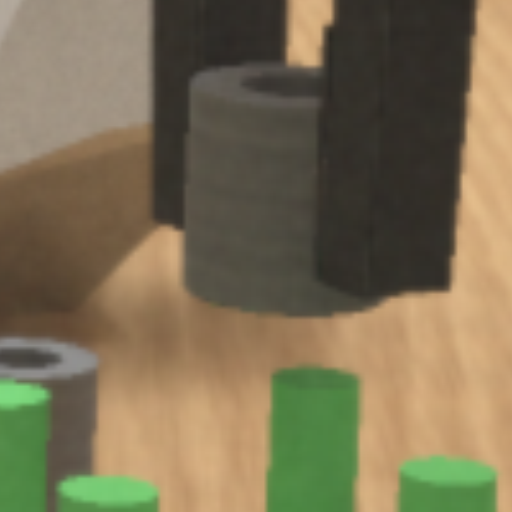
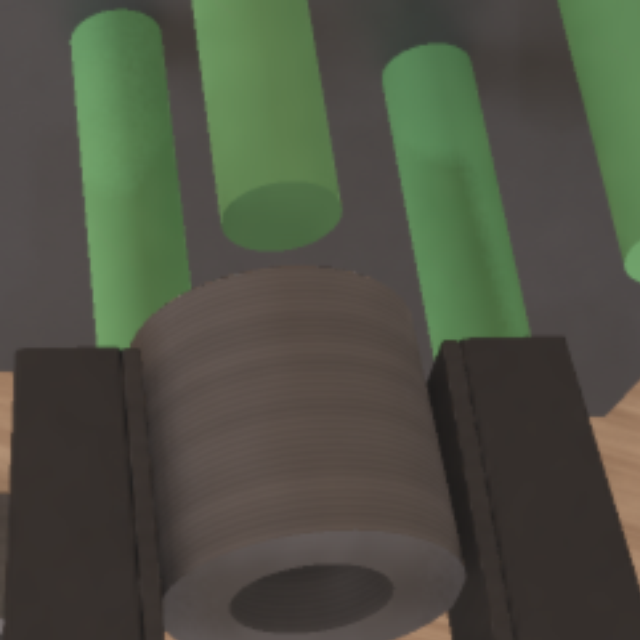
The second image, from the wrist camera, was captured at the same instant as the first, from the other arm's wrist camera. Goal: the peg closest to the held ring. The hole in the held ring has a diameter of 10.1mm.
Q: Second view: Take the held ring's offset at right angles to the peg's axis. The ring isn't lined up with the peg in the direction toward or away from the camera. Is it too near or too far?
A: Too far
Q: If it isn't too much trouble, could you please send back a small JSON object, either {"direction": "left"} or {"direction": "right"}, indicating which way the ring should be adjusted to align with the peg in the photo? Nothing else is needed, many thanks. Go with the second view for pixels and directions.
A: {"direction": "right"}
